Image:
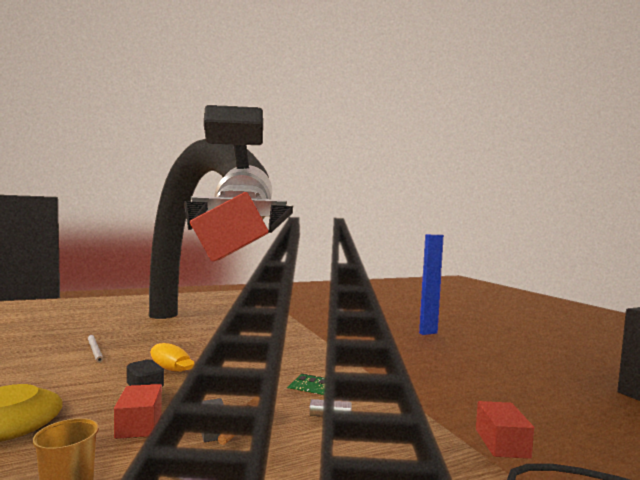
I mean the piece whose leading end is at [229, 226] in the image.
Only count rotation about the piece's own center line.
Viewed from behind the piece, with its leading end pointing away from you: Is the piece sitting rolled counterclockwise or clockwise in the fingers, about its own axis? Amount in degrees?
clockwise, 31°
